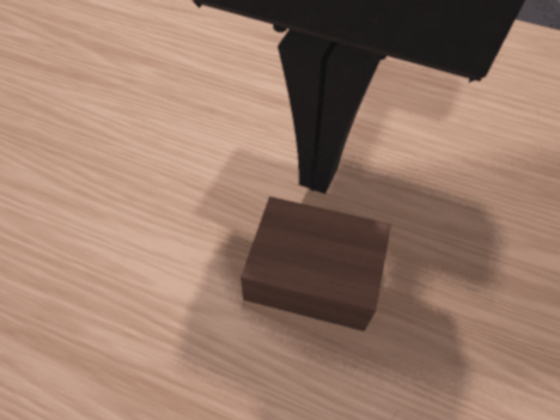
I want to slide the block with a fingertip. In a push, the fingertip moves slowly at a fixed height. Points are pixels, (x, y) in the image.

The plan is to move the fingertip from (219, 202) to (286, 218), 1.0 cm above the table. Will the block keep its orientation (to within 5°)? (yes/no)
no
